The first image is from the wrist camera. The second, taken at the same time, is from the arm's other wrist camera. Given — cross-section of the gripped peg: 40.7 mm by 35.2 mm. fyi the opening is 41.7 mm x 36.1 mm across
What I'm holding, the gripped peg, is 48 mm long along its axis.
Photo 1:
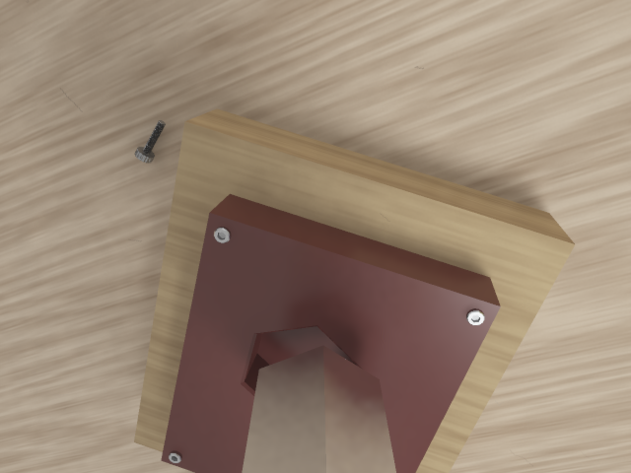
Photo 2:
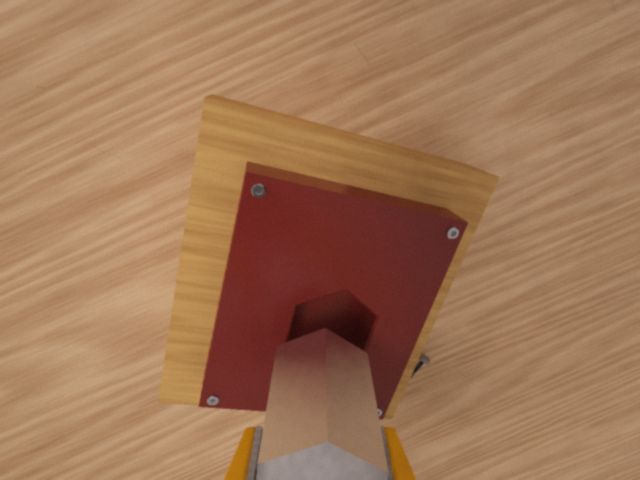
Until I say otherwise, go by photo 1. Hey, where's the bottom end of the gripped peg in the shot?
x=315, y=401
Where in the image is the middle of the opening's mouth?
x=300, y=377
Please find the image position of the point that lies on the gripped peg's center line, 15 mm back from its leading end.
x=315, y=440
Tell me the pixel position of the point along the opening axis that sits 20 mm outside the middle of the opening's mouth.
x=287, y=420
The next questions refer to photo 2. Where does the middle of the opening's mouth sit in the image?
x=331, y=332
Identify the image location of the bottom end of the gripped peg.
x=319, y=370
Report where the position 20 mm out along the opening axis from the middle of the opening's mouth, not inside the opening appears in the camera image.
x=341, y=363
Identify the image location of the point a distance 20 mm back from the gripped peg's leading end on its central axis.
x=319, y=411
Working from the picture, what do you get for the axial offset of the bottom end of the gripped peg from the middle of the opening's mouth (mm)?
16.5
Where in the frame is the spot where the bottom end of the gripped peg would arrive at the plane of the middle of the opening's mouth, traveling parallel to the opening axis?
x=313, y=343
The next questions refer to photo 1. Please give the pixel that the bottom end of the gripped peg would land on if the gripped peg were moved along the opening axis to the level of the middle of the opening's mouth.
x=324, y=367
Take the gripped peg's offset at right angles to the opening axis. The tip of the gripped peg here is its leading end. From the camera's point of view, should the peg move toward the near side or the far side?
Toward the far side.
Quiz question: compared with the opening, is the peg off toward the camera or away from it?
Toward it
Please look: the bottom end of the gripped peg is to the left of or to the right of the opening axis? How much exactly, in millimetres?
6.8 mm right
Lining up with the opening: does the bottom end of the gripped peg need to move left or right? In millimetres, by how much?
6.8 mm left
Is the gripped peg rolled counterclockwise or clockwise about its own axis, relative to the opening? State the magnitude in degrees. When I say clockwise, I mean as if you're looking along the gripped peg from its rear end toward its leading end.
9 deg counterclockwise
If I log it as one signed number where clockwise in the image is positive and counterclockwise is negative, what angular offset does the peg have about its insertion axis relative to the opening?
-9°
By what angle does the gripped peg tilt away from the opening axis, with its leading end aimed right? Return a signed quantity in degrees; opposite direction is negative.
-9
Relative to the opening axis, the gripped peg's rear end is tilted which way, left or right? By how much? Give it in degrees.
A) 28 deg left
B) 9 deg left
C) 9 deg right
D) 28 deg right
C
